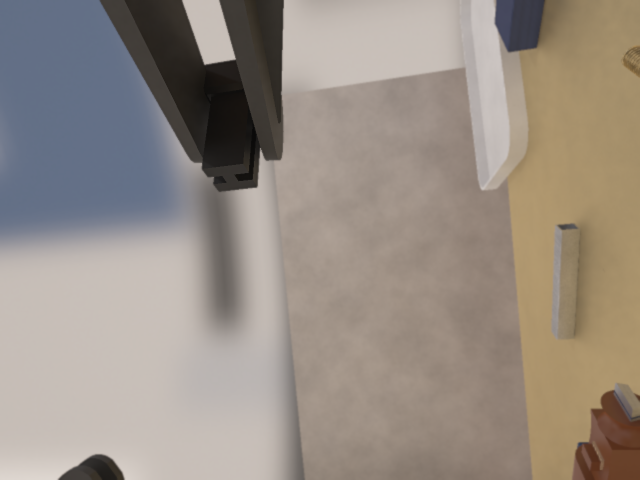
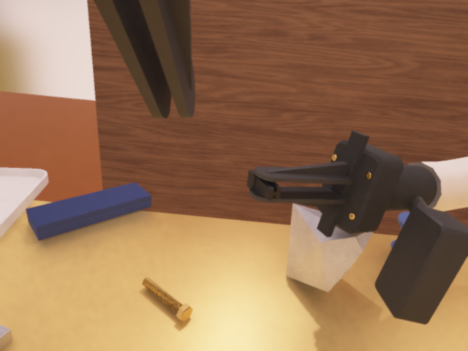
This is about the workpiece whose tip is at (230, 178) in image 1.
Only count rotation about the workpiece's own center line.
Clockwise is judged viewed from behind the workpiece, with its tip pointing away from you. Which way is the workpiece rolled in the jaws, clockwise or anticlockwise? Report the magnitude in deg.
clockwise, 9 deg

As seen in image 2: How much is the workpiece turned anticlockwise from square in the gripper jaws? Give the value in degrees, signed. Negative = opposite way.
9

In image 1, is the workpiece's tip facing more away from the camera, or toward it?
toward
